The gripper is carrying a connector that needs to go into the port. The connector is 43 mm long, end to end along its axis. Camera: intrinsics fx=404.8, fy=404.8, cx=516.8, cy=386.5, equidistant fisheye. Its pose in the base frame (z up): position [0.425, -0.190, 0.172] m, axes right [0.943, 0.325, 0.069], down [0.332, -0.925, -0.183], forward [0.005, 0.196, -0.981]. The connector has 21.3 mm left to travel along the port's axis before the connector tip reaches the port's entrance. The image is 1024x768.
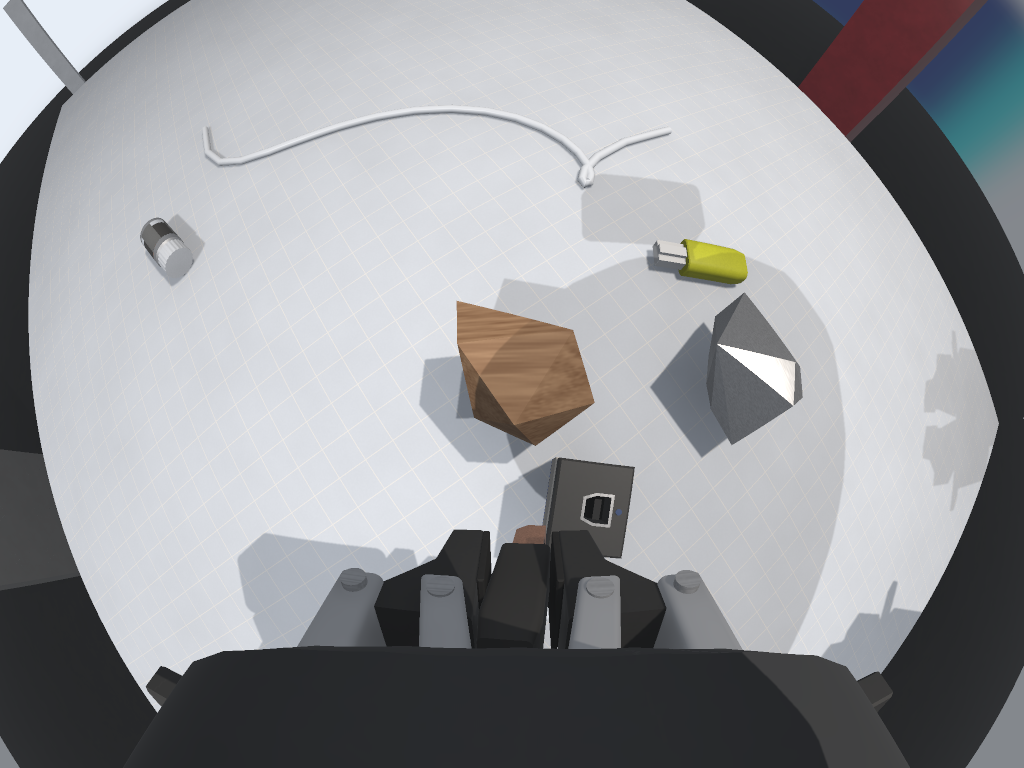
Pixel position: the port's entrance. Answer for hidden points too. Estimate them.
[597, 509]

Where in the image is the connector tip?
[531, 538]

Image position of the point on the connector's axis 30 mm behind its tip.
[516, 611]

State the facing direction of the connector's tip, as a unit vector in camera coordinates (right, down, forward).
[0.13, -0.11, 0.99]

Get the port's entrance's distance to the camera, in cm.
12.6 cm

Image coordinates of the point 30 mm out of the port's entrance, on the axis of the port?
[616, 522]

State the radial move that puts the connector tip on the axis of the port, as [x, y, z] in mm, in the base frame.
[17.0, 11.1, 2.2]

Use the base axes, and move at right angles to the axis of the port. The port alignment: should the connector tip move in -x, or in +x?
+x

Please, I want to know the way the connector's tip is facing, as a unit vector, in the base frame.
[0.09, 0.34, -0.94]

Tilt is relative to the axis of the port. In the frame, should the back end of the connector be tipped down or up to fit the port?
up

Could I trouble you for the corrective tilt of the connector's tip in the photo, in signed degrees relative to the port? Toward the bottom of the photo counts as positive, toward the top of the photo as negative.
+18°

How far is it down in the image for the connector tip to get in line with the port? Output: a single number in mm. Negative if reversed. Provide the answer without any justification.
-4.9

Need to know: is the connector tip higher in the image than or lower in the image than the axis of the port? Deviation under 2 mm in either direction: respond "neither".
lower

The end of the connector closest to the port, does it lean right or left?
It leans right.

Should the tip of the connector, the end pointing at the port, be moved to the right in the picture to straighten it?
No

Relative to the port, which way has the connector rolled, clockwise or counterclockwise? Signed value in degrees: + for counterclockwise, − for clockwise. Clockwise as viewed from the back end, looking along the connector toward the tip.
8

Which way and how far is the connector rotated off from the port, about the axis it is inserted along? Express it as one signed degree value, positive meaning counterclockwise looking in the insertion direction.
+8°
